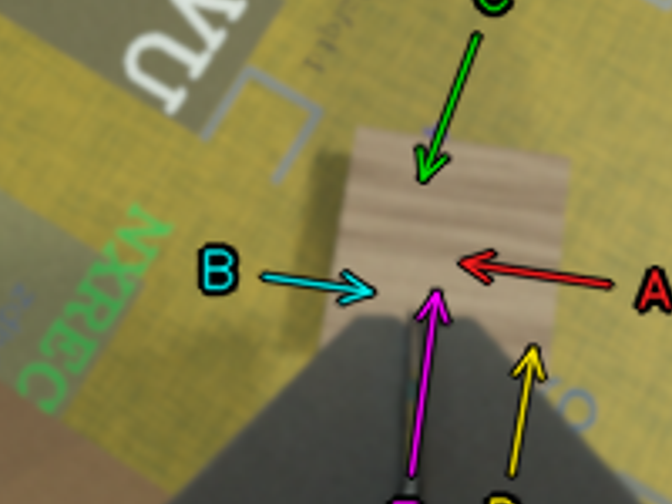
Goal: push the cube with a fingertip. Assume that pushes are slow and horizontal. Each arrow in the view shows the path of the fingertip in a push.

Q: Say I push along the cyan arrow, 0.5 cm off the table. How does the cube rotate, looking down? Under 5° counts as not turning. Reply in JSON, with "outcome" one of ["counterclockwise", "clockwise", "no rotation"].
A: {"outcome": "counterclockwise"}
